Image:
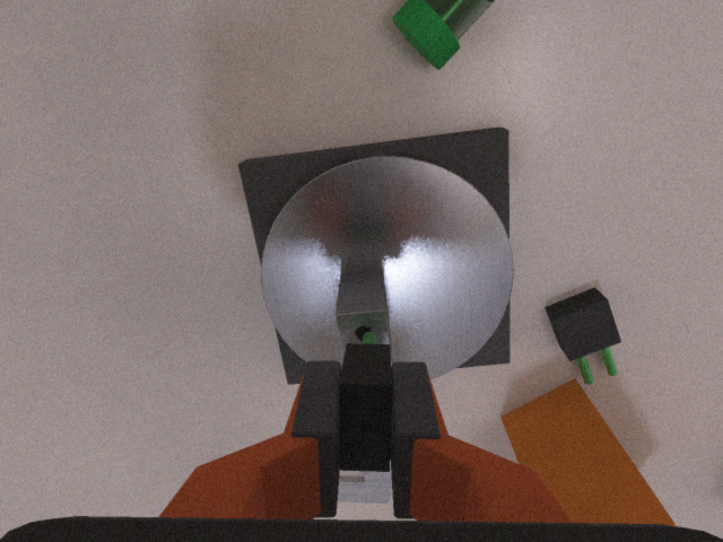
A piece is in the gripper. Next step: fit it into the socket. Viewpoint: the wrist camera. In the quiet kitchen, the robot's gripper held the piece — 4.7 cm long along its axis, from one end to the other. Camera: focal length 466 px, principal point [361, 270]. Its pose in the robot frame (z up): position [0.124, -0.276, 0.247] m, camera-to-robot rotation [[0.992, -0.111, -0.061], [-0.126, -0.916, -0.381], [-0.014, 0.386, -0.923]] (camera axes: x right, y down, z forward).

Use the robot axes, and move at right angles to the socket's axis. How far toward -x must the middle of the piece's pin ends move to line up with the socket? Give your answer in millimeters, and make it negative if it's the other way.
1.3
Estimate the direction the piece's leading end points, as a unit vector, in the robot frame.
[0.01, -0.16, -0.99]
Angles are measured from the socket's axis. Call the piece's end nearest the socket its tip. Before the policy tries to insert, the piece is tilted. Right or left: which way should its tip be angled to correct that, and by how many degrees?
Left, 2 degrees
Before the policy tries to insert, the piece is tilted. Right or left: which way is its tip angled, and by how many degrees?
Right, 2 degrees
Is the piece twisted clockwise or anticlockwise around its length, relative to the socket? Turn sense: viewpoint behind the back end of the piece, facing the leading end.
Clockwise
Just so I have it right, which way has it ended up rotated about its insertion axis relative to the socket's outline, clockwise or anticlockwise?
Clockwise
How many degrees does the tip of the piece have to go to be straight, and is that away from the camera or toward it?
9°, toward the camera
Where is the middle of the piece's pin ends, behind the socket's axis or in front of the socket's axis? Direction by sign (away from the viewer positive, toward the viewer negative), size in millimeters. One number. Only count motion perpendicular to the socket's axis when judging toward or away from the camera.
-0.1
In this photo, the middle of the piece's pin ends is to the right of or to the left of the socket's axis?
Right
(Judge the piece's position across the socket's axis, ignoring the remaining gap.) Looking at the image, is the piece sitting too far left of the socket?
No
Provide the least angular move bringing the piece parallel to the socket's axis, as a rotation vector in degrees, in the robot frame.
[9, 0, 0]
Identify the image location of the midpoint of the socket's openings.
[365, 349]
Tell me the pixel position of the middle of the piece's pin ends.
[369, 354]
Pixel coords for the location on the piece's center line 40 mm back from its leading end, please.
[365, 415]
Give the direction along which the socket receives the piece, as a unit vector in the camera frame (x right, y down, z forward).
[0.01, -0.39, 0.92]
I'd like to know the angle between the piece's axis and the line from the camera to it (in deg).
24 degrees
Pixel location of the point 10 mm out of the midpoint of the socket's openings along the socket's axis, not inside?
[365, 365]
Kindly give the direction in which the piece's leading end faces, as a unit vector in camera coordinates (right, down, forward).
[0.04, -0.23, 0.97]
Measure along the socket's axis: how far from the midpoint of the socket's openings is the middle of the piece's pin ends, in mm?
3.4 mm
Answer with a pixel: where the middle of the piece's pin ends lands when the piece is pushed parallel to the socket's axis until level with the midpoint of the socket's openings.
[369, 348]
